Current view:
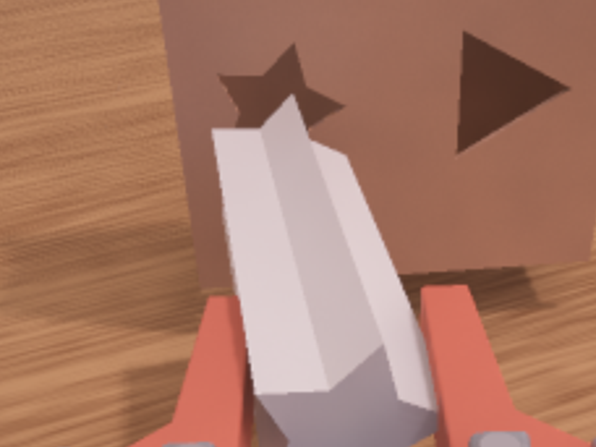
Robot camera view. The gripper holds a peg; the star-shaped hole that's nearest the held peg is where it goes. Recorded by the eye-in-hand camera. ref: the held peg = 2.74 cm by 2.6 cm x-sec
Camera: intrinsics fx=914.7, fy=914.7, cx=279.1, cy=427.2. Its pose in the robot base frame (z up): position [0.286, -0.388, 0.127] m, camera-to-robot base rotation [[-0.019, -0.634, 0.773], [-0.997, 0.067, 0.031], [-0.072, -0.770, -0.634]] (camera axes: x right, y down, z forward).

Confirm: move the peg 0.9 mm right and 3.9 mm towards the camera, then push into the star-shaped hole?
No. Tilt the peg's tail end 6 deg left, pivoting on its tip. Then make that move, and push it straight in.
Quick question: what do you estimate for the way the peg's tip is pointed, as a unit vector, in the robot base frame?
[0.99, 0.10, 0.02]
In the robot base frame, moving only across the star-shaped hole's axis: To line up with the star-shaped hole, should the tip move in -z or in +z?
+z
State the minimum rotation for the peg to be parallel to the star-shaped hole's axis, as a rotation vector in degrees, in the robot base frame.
[0, 1, -6]
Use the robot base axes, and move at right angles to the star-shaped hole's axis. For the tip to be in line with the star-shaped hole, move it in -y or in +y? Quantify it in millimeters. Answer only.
1.0 mm -y
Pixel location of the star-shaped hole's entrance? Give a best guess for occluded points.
(276, 111)
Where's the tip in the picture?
(274, 164)
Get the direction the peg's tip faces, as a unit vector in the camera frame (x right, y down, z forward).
[-0.12, -0.64, 0.76]
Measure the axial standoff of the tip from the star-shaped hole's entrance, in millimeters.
17.8
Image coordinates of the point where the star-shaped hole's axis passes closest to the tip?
(278, 145)
